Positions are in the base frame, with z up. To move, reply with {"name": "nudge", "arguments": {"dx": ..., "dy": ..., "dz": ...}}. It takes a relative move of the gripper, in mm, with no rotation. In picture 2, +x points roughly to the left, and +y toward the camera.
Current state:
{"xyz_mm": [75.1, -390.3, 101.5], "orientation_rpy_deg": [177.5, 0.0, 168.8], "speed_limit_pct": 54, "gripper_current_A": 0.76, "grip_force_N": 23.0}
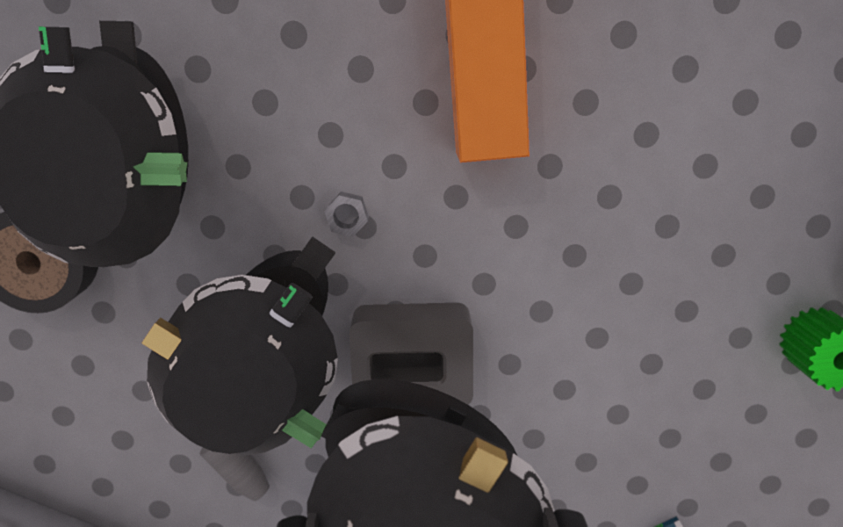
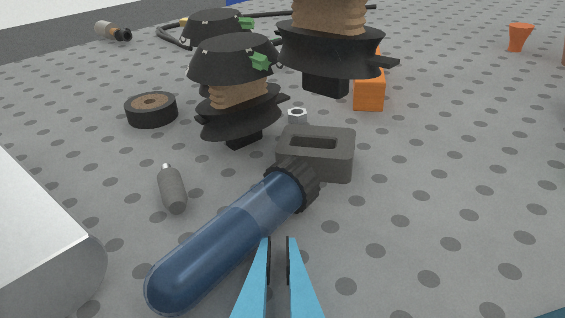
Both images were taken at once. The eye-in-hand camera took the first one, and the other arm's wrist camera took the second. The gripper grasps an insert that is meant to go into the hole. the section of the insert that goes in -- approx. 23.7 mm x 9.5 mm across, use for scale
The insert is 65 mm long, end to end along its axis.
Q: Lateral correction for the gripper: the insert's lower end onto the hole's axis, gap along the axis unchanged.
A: {"name": "nudge", "arguments": {"dx": 5.8, "dy": -2.7, "dz": 0.0}}

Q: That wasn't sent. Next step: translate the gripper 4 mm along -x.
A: {"name": "nudge", "arguments": {"dx": -4.0, "dy": 0.0, "dz": 0.0}}
